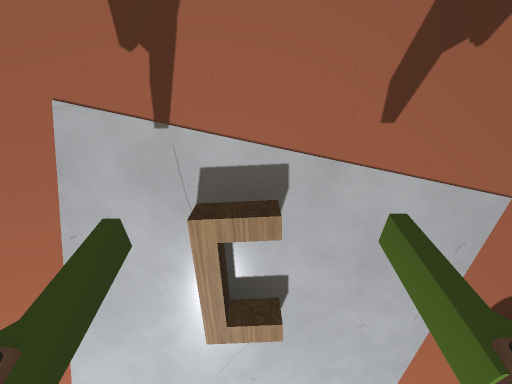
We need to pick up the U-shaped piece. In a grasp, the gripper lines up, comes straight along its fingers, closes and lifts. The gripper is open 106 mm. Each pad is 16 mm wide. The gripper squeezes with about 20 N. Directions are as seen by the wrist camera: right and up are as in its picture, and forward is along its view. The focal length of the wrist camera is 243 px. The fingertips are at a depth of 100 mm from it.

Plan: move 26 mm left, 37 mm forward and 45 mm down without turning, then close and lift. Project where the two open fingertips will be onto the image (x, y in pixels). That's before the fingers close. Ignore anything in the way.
[115, 301] and [303, 297]

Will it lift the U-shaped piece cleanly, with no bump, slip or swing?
No

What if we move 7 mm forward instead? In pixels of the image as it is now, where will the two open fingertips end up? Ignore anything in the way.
[135, 230] and [374, 226]

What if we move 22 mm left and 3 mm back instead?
[66, 234] and [332, 229]

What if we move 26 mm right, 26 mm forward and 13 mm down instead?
[202, 249] and [406, 245]

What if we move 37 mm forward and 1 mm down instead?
[161, 223] and [348, 219]

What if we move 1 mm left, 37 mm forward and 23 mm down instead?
[159, 262] and [347, 258]

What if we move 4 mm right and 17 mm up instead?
[137, 190] and [393, 186]

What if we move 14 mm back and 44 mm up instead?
[105, 116] and [404, 111]
